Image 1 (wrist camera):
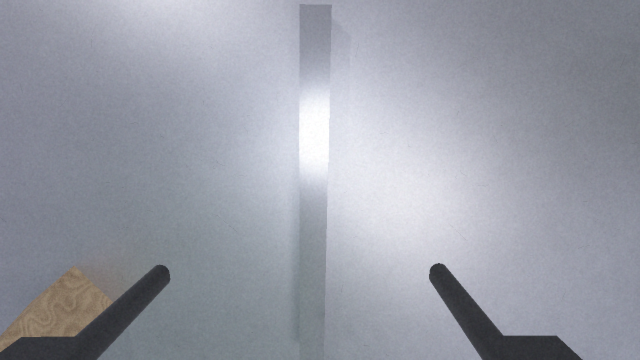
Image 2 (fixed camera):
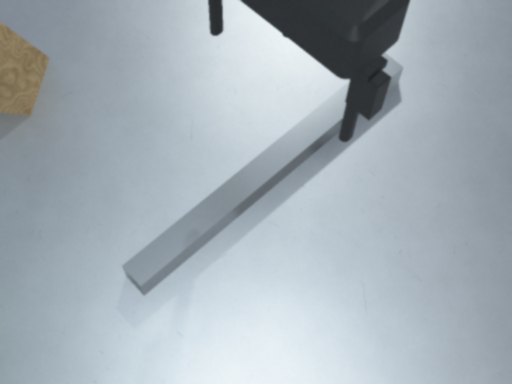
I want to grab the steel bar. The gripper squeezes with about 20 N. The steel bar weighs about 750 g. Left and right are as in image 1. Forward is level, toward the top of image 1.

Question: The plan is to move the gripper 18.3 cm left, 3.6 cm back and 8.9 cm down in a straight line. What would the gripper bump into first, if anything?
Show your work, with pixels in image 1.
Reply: Path of the gripper's tip: [299, 272] to [65, 250]
Height above the table: 10.5 cm to 1.6 cm
Nothing is in the way.
Answer: Nothing
